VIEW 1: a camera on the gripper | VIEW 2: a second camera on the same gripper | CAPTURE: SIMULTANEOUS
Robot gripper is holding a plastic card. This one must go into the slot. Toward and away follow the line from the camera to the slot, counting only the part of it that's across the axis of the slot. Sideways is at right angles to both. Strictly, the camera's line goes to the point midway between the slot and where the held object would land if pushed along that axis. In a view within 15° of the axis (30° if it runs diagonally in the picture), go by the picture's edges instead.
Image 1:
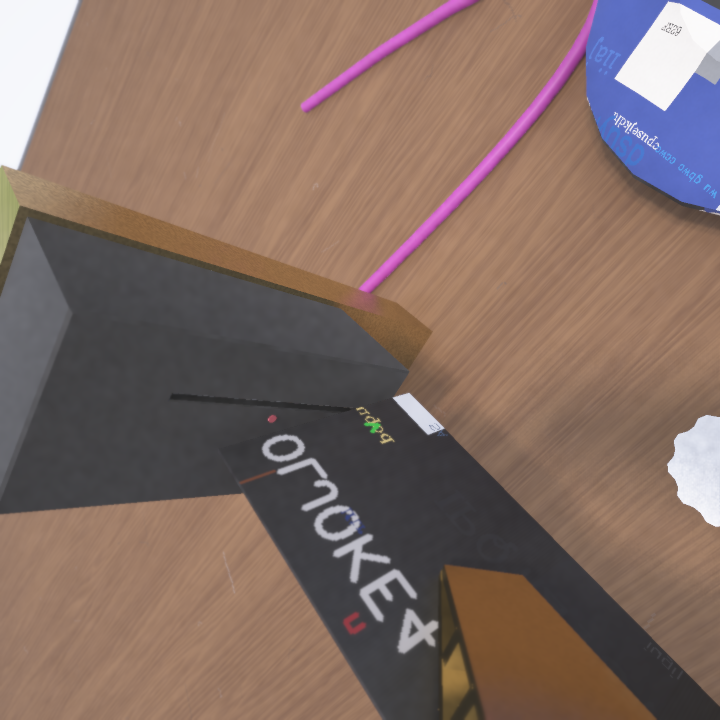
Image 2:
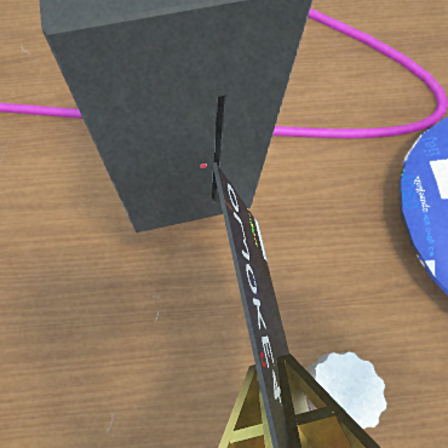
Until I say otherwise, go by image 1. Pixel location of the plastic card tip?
[327, 417]
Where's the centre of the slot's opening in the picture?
[279, 405]
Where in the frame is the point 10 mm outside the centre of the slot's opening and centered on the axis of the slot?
[300, 432]
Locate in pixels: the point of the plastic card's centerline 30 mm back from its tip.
[410, 518]
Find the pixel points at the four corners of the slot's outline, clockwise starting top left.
[176, 394], [355, 408], [352, 413], [173, 400]
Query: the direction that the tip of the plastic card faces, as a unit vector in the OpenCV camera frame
[-0.58, -0.61, 0.54]
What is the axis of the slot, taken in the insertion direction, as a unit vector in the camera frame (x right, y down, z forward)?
[-0.57, -0.56, 0.60]
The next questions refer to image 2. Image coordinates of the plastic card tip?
[239, 198]
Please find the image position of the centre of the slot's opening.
[217, 162]
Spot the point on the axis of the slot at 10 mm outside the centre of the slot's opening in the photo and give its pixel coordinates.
[226, 194]
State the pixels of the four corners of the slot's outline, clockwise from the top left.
[218, 100], [225, 98], [216, 201], [211, 202]
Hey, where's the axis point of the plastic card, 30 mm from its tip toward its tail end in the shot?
[265, 306]
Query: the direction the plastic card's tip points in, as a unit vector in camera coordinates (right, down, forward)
[-0.17, -0.92, 0.35]
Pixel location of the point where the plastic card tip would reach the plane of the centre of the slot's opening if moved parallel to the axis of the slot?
[230, 169]
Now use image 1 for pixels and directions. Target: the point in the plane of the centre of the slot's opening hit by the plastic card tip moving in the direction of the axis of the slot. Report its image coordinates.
[305, 392]
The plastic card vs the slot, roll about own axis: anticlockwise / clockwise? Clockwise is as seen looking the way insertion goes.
Anticlockwise
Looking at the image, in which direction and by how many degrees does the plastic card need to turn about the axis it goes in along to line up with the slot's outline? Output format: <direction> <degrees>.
clockwise 18.4
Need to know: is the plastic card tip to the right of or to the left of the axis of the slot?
Right
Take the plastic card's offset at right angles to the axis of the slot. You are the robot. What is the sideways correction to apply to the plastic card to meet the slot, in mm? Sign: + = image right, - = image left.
-6.8 mm
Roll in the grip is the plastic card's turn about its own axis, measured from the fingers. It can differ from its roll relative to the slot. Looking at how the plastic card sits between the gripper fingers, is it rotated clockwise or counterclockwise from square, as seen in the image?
Clockwise
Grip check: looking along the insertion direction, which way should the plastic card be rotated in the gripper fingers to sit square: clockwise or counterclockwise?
Counterclockwise
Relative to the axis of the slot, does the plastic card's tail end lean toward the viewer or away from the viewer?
Away
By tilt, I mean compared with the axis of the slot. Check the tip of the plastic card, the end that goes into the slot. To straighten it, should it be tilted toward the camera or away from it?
Away from it
